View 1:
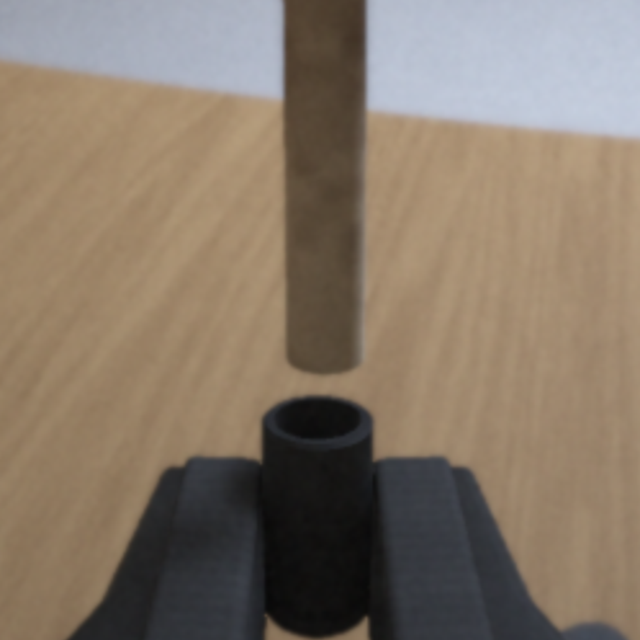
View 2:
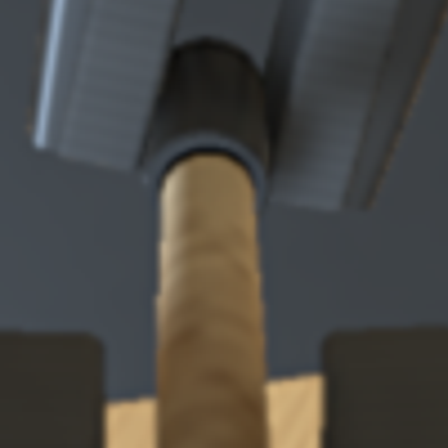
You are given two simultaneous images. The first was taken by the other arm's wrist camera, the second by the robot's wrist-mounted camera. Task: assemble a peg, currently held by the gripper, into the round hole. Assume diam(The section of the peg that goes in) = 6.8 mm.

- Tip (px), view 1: (325, 357)
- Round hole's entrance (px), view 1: (317, 418)
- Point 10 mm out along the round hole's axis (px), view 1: (317, 321)
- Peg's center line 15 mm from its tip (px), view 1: (325, 194)
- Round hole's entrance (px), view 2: (207, 188)
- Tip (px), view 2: (208, 195)
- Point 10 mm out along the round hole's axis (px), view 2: (207, 242)
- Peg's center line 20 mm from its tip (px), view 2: (210, 315)
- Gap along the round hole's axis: 7.9 mm
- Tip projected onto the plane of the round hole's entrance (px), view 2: (208, 154)
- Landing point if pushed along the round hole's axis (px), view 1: (325, 434)
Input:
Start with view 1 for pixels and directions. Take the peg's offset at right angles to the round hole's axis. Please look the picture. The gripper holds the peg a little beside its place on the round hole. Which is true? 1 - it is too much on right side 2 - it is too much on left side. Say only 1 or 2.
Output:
1
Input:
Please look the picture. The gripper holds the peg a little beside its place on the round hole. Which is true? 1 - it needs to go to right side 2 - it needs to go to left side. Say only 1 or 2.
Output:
2
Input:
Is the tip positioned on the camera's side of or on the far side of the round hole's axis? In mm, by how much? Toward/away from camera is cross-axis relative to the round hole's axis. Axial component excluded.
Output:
3.1 mm to the camera's side
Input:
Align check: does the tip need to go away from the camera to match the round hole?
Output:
Yes
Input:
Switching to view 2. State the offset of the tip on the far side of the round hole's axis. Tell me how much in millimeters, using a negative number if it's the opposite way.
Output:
-3.1
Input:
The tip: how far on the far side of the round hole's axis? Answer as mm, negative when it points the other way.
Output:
-3.1
